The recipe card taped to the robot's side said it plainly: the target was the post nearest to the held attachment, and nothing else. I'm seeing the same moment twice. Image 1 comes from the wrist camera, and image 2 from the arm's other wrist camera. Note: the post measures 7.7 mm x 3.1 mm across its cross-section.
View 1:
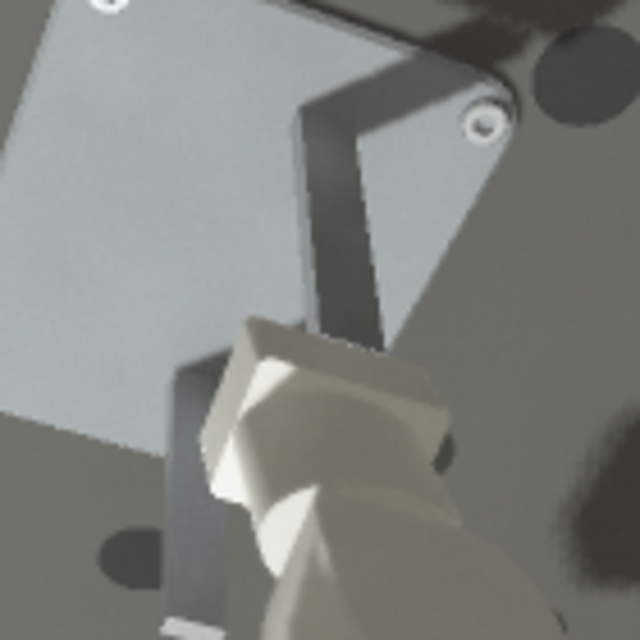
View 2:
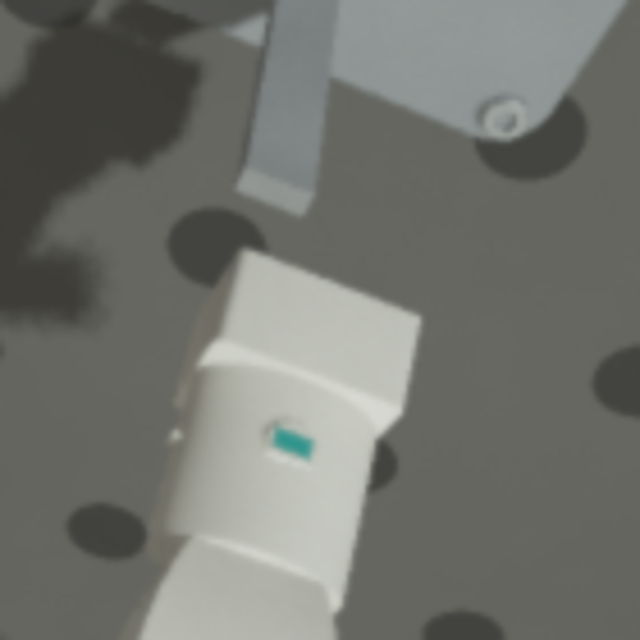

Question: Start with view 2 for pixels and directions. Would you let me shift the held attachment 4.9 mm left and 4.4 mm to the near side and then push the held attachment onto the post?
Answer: No. Swing the held attachment's rear end 5 degrees right and 16 degrees to the near side, pivoting on its leading end. Then make that move, and guide it straight on.
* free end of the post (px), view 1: (347, 355)
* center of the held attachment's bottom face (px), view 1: (312, 405)
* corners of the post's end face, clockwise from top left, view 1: (320, 334), (386, 354), (374, 375), (308, 355)
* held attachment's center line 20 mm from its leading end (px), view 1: (349, 500)
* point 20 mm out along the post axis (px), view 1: (361, 483)
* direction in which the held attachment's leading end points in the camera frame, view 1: [-0.12, -0.40, 0.91]
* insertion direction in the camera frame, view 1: [-0.02, -0.63, 0.77]
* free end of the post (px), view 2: (274, 192)
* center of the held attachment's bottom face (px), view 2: (306, 316)
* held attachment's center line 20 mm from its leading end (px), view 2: (263, 490)
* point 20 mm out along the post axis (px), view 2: (254, 315)
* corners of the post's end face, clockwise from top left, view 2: (245, 167), (314, 194), (302, 216), (234, 189)
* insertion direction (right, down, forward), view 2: [0.15, -0.70, 0.70]
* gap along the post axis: 13.9 mm
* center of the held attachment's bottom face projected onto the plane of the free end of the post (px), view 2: (316, 232)
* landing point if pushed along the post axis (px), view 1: (305, 320)
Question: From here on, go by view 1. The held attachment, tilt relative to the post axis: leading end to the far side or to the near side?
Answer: far side
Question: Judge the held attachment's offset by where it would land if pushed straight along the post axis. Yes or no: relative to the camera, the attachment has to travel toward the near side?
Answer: No
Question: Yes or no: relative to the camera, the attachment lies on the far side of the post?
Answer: No
